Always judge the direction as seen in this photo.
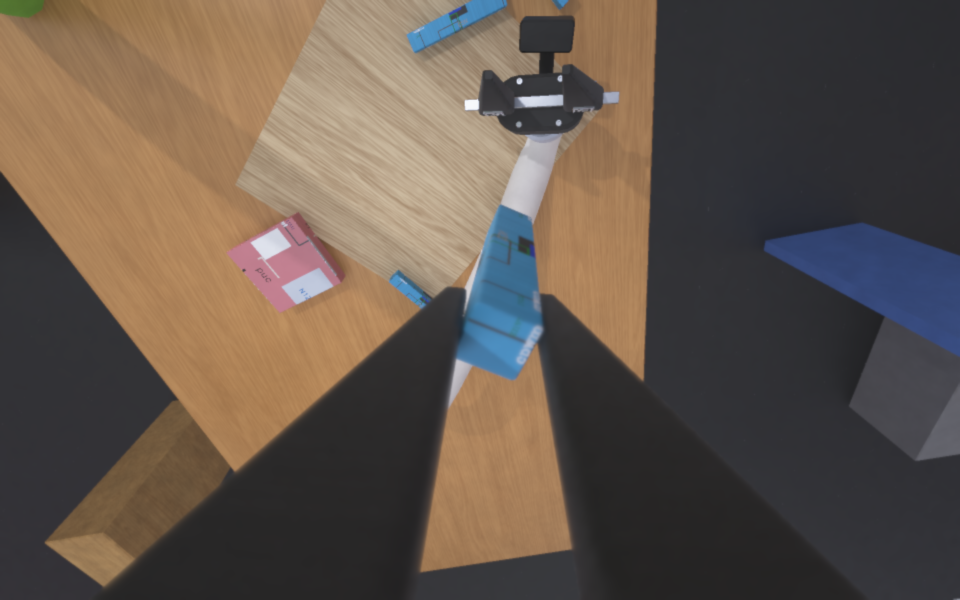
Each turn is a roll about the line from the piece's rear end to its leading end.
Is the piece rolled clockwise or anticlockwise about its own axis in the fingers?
clockwise

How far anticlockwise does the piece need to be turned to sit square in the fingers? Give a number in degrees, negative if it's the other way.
18
